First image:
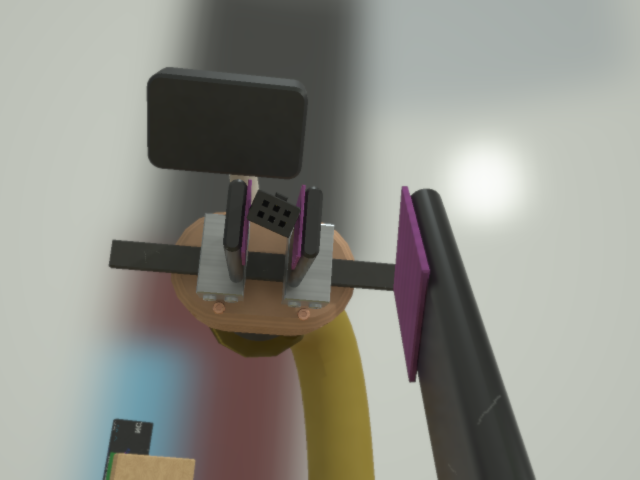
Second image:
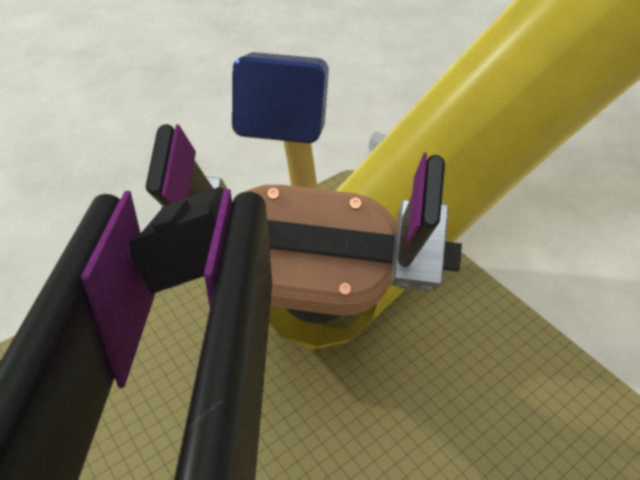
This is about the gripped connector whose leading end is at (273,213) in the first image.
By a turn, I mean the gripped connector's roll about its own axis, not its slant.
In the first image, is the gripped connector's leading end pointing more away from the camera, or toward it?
toward

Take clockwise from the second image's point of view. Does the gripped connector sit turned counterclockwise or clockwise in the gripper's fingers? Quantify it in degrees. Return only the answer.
19 deg counterclockwise
